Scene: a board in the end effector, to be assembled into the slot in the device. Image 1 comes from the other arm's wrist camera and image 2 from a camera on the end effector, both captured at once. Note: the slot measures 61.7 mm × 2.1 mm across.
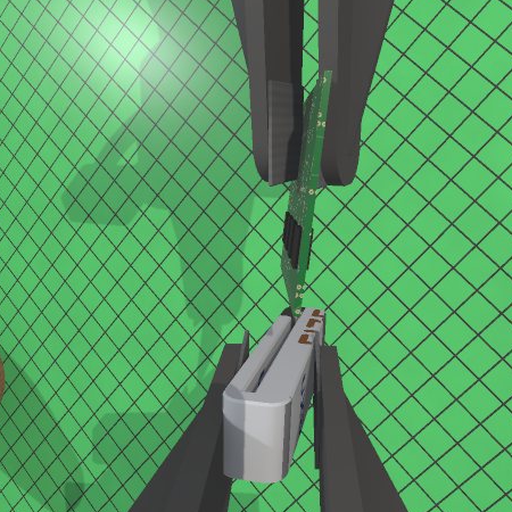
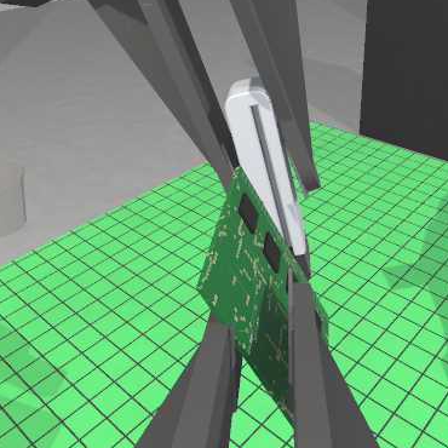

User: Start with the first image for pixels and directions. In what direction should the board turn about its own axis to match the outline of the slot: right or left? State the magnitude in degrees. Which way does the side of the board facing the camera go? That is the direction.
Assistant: left, 14°
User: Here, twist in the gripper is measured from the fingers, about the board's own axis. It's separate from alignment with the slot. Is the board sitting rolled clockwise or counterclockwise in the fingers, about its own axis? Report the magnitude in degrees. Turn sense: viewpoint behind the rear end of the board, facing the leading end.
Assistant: counterclockwise, 26°
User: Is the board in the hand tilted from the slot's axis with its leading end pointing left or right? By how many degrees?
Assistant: left, 5°
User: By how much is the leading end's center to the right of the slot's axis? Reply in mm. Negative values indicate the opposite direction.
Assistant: 1.5
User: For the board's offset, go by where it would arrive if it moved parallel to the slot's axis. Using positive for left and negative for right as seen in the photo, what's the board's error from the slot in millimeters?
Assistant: -1.5 mm
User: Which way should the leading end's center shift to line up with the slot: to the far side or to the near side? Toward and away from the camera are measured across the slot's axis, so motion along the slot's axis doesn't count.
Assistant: near side
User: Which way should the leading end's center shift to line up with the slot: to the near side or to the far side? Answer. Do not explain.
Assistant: near side
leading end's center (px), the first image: (288, 286)
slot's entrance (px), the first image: (279, 341)
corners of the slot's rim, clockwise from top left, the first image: (295, 310), (302, 311), (254, 390), (244, 389)
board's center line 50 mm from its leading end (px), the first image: (311, 107)
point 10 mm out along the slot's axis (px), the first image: (281, 303)
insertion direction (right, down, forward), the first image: [-0.05, 0.99, 0.11]
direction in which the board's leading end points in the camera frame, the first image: [-0.13, 0.99, 0.09]
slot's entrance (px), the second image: (276, 196)
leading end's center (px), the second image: (285, 246)
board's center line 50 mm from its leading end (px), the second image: (270, 374)
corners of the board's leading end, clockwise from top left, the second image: (237, 169), (242, 167), (327, 313), (322, 315)
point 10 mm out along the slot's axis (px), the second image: (275, 211)
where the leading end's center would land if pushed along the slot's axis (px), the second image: (285, 226)
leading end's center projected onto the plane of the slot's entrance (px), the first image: (286, 328)
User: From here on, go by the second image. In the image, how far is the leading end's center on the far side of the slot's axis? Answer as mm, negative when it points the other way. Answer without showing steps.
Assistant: 11.0
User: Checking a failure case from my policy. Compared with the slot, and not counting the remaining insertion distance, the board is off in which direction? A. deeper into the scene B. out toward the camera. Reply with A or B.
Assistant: A
